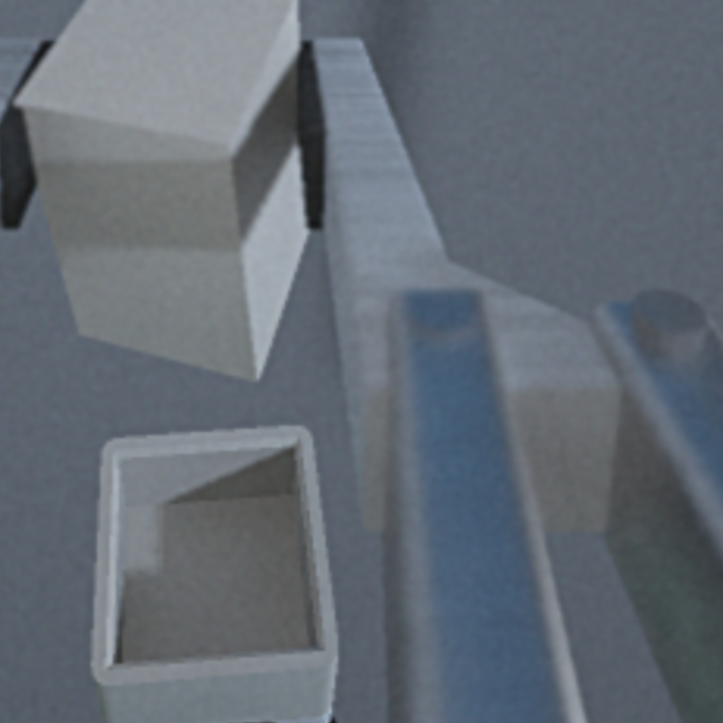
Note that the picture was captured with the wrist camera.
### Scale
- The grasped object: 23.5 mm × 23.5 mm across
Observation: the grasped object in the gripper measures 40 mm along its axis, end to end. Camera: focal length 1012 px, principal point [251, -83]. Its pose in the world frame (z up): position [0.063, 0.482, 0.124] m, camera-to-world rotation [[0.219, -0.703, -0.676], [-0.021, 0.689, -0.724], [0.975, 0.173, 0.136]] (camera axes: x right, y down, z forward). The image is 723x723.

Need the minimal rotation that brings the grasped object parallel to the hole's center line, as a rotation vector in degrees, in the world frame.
[-1, -4, 0]
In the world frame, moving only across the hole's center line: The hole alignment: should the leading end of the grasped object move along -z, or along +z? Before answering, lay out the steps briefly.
Move right ≈ 0.2 mm, along [0.20, -0.09, 0.97]
Move farther from the camera ≈ -13.9 mm, along [-0.19, -0.98, -0.05]
z: 0.2 × 0.97 + -13.9 × -0.05 = 0.9 mm
Answer: +z
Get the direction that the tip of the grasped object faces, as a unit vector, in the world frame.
[-0.94, 0.16, 0.29]
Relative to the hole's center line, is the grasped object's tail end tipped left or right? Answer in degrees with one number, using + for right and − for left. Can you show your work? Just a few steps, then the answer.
Tip at [200, 278]
30 mm back along its center line: [173, 113]
If it were straight, that would be at [193, 111]
The difference has a component of 20.5 px left
At about 8.8 px/mm, that's 20.5 / 8.8 = 2.3 mm
Its tail end leans asin(2.3 / 30) = 4° that way, so its tip points right
Answer: -4
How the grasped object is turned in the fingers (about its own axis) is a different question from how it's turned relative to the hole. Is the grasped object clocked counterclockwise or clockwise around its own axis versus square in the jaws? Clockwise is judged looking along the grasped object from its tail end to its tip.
clockwise
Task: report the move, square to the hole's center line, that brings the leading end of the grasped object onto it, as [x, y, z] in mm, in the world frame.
[2.6, 13.6, 1.0]
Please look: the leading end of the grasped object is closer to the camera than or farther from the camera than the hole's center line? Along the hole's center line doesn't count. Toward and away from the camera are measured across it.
farther
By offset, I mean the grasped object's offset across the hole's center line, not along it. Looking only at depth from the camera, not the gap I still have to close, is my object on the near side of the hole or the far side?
It's on the far side.
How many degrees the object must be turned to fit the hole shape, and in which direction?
22° counterclockwise
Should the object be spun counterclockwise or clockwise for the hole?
Counterclockwise
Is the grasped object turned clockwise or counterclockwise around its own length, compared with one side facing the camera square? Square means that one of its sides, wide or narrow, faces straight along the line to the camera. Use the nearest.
clockwise
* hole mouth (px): [211, 542]
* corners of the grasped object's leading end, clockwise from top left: [152, 191], [310, 225], [257, 382], [79, 334]
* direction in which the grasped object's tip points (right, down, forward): [0.07, 0.82, 0.56]
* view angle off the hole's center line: 25 degrees
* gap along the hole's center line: 40.4 mm
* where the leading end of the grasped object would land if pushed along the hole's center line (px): [206, 445]
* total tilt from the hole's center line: 4 degrees
